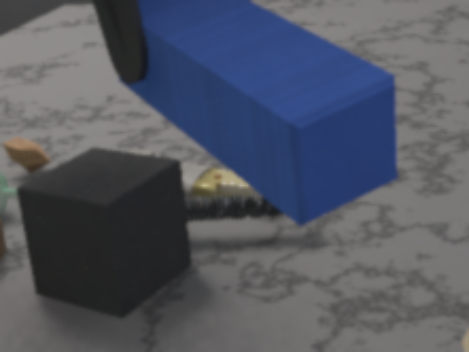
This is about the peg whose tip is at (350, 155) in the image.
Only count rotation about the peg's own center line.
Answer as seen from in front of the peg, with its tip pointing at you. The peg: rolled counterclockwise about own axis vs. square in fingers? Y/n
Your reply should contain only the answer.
yes
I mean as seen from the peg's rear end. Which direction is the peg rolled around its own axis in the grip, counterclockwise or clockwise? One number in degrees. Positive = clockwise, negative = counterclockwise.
8.9
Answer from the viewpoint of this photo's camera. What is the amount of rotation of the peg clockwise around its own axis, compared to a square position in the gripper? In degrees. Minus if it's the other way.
-8.9
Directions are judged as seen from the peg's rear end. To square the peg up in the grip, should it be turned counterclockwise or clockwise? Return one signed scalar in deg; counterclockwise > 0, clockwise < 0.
8.9
